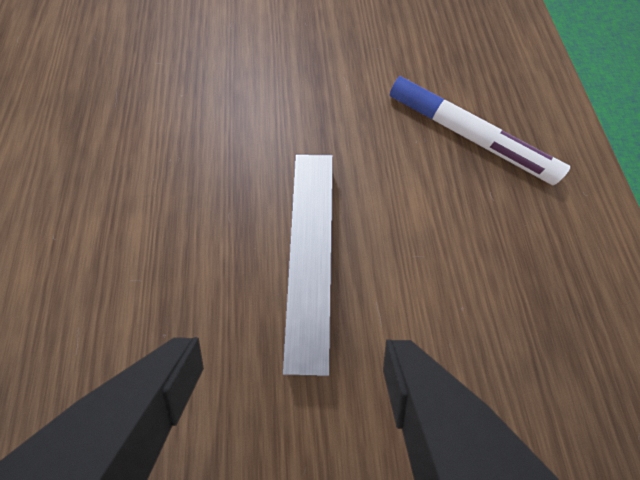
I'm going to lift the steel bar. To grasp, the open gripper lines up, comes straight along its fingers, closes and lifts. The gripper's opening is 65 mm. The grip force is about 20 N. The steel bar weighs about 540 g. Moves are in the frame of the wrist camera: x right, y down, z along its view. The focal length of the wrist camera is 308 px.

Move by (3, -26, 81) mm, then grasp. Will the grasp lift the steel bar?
Yes

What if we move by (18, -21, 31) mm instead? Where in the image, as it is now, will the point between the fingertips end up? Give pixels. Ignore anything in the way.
(337, 283)

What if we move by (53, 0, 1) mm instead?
(440, 352)

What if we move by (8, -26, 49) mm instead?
(316, 267)

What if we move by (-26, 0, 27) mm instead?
(239, 332)

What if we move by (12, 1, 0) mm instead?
(327, 357)

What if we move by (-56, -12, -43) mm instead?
(17, 371)

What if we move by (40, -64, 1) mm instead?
(404, 174)

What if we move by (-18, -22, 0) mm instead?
(242, 292)
